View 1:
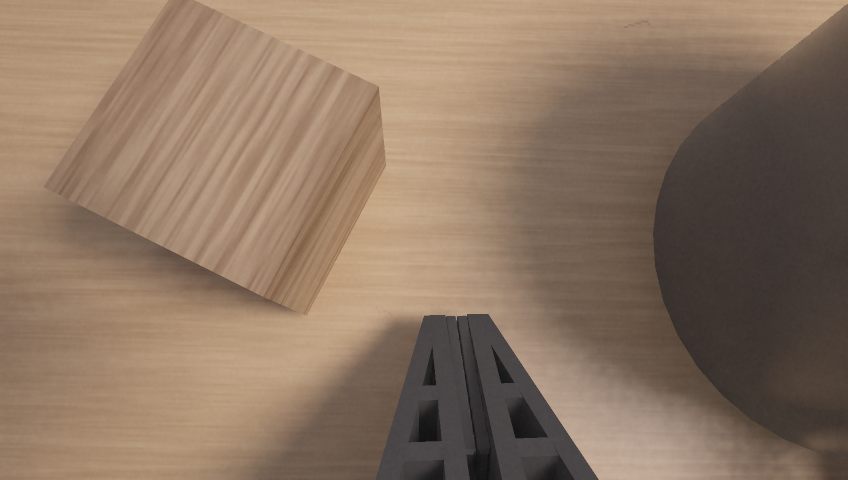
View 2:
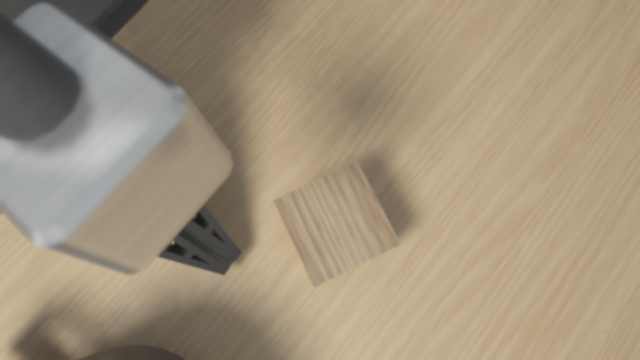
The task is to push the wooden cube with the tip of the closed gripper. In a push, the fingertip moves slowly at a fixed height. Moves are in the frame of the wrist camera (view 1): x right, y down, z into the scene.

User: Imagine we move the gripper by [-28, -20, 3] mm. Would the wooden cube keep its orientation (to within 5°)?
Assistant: Yes

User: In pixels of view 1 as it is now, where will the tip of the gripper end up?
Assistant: [312, 228]

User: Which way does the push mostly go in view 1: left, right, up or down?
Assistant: left

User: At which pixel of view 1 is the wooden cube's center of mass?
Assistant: [248, 174]

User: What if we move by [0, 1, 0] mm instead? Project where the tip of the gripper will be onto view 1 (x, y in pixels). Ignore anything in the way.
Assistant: [455, 338]
